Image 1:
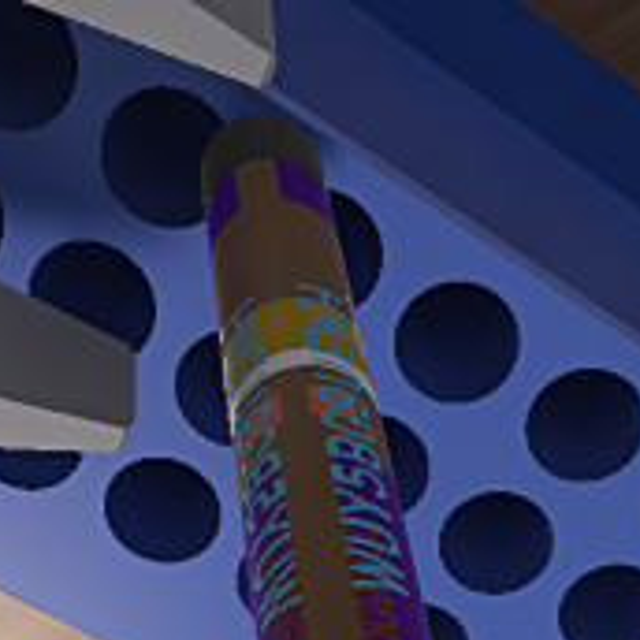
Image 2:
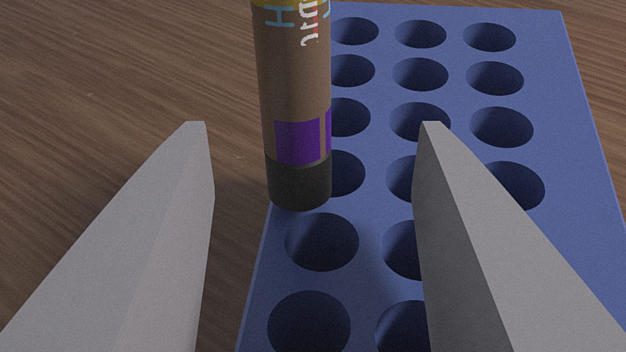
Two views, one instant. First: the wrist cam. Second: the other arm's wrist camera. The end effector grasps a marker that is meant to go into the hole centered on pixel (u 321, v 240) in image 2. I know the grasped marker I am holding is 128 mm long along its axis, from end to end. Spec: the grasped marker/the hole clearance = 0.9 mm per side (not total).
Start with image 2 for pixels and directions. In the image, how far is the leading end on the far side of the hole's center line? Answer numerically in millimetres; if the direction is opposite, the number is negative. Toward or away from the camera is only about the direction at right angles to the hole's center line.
9.8
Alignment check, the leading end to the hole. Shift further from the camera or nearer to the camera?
Nearer
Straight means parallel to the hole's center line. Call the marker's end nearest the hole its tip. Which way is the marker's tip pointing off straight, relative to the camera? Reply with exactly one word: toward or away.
toward
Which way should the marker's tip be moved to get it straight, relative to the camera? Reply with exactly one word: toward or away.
away
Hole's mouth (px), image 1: (168, 159)
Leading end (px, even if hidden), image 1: (260, 172)
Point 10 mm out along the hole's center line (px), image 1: (159, 192)
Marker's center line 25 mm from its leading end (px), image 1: (279, 277)
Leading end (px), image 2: (300, 194)
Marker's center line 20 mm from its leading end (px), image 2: (295, 113)
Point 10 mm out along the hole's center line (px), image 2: (320, 208)
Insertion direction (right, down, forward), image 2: [0.03, 0.69, 0.72]
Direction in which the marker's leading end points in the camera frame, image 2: [0.03, 0.79, 0.61]
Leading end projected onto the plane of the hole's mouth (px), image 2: (300, 205)
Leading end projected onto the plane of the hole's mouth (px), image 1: (262, 161)
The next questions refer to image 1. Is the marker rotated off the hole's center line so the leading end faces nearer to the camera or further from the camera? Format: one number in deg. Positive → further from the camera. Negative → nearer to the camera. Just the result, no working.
-1
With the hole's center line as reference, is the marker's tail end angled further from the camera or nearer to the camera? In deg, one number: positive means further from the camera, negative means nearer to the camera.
1
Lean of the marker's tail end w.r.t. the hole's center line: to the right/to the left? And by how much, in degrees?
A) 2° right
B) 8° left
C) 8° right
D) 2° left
C
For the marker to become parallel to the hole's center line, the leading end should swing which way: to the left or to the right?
Right
